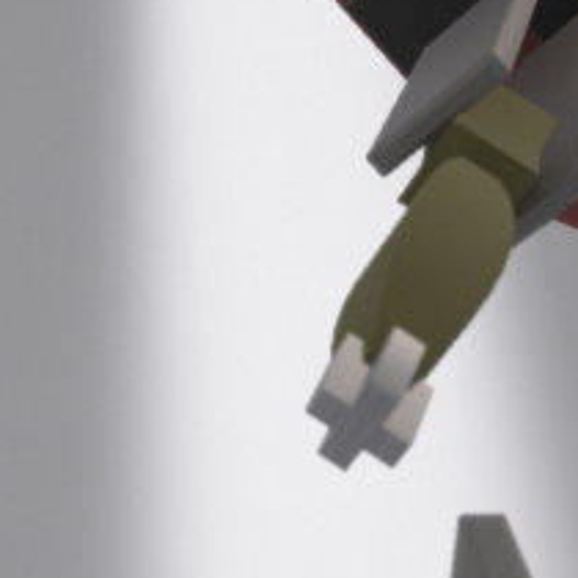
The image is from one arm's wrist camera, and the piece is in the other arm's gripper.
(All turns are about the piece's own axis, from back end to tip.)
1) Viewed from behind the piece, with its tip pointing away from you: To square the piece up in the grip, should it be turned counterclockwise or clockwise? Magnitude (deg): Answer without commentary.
16 deg counterclockwise
